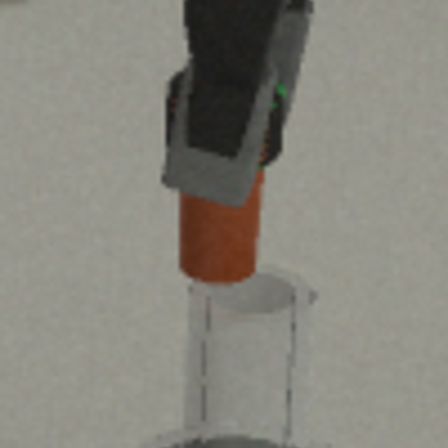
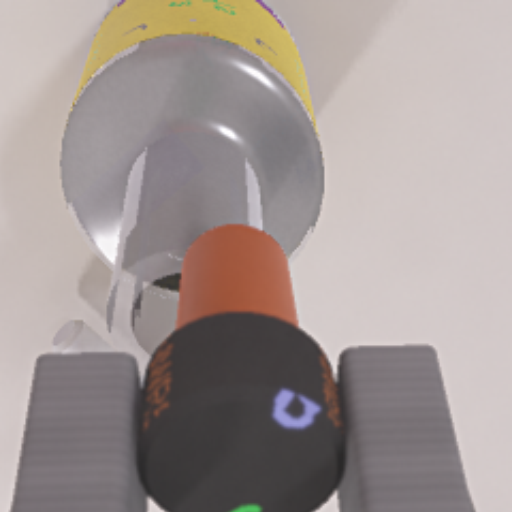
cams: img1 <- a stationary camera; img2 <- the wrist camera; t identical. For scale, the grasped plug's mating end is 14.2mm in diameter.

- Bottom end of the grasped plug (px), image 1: [217, 266]
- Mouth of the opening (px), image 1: [252, 292]
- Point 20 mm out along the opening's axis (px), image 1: [258, 186]
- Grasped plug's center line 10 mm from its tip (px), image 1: [219, 214]
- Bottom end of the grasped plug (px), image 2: [235, 274]
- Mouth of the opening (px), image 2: [189, 324]
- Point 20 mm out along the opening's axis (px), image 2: [185, 426]
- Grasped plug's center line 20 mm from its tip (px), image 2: [239, 376]
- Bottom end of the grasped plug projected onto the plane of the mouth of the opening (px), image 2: [235, 272]
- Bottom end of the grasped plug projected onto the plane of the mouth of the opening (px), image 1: [217, 269]
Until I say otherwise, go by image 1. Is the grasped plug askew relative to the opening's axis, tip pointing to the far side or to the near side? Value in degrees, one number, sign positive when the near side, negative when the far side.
0
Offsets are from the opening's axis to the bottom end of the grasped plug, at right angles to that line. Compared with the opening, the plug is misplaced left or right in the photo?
Left
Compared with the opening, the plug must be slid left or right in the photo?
Right
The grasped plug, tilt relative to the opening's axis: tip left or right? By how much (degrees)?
0°
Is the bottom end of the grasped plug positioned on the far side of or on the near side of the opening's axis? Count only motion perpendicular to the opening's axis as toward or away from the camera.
Far side
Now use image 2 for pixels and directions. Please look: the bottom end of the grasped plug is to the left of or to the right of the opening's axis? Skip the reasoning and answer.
Right
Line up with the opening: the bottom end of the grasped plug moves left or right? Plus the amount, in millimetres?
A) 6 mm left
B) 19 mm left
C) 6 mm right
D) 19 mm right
A
